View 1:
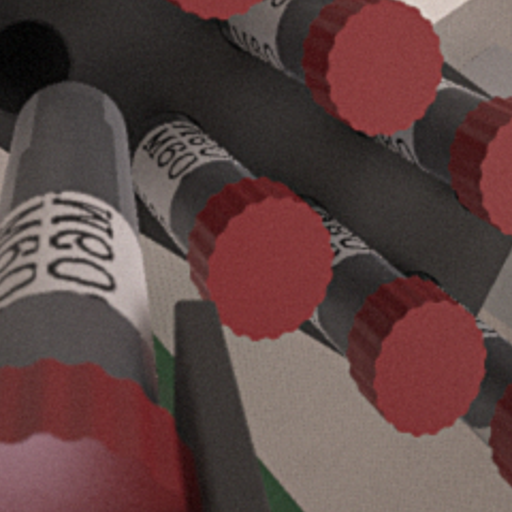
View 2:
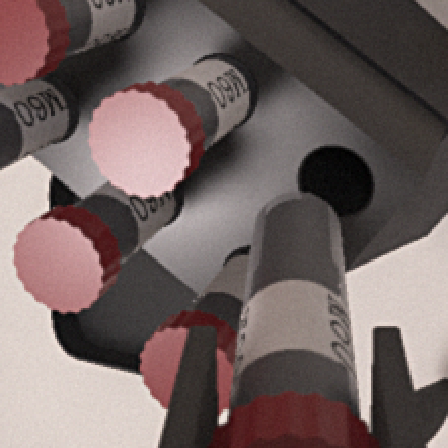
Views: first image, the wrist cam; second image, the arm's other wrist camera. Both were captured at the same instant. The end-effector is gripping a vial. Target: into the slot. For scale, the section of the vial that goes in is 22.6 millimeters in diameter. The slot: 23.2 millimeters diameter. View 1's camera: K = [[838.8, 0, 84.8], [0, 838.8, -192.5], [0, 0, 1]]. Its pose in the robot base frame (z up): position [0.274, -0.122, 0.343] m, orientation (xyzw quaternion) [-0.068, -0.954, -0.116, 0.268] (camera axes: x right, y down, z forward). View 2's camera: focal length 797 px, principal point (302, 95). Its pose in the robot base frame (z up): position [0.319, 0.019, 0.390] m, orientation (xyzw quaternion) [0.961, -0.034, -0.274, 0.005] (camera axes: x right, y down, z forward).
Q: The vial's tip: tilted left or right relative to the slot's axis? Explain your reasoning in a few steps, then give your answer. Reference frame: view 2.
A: Tip at (297, 230)
50 mm back along its center line: (295, 332)
If it were straight, that would be at (226, 328)
The difference has a component of 66.6 px right
At about 4.68 px/mm, that's 66.6 / 4.68 = 14.2 mm
Its back end leans asin(14.2 / 50) = 16° that way, so its tip points left
Answer: Left
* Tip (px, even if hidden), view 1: (70, 136)
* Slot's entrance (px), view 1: (26, 69)
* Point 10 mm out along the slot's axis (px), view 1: (35, 81)
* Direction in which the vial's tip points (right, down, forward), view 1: [0.00, 0.00, 1.00]
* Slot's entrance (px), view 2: (335, 183)
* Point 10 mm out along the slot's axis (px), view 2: (327, 194)
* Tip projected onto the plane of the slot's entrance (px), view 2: (335, 177)
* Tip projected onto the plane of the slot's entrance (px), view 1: (26, 76)
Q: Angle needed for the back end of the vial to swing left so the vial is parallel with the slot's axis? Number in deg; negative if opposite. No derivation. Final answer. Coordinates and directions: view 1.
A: -17
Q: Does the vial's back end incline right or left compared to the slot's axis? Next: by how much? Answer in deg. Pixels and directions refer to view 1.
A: Left, 17°
